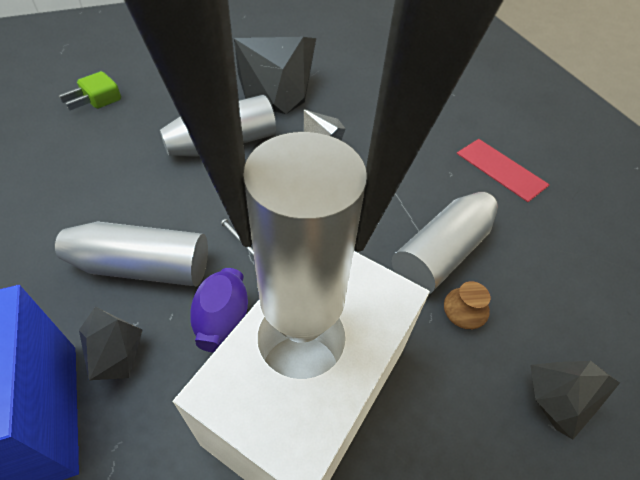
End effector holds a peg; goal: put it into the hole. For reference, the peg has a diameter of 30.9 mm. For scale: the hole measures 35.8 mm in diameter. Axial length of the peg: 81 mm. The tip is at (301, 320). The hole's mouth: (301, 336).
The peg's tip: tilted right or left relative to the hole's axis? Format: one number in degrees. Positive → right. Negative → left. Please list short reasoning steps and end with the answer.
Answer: Tip at (301, 320)
50 mm back along its center line: (303, 244)
If it were straight, that would be at (304, 243)
The difference has a component of 0.8 px left
At about 3.26 px/mm, that's 0.8 / 3.26 = 0.2 mm
Its back end leans asin(0.2 / 50) = 0° that way
=> 0
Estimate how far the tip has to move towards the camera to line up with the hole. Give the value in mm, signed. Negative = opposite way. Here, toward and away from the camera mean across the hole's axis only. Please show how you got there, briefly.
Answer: Tip at (301, 320), hole at (301, 336)
Gap along the axis ≈ 8.8 mm
Pushed straight in, it lands at (301, 331)
Its miss has a component of 5.0 px away from the camera
Scale that way ≈ 2.24 px/mm
Offset = 5.0 / 2.24 = 2.2 mm
=> 2.2
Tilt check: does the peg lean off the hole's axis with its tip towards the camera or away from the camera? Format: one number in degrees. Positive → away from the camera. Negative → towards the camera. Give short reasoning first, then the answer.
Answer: Tip at (301, 320)
50 mm back along its center line: (303, 244)
If it were straight, that would be at (304, 243)
The difference has a component of 1.4 px towards the camera
At about 2.58 px/mm, that's 1.4 / 2.58 = 0.5 mm
Its back end leans asin(0.5 / 50) = 1° that way, so its tip points away from the camera
=> 1
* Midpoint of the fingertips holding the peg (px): (303, 242)
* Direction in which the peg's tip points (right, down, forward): [-0.04, 0.61, 0.79]
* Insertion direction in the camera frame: [-0.05, 0.62, 0.78]
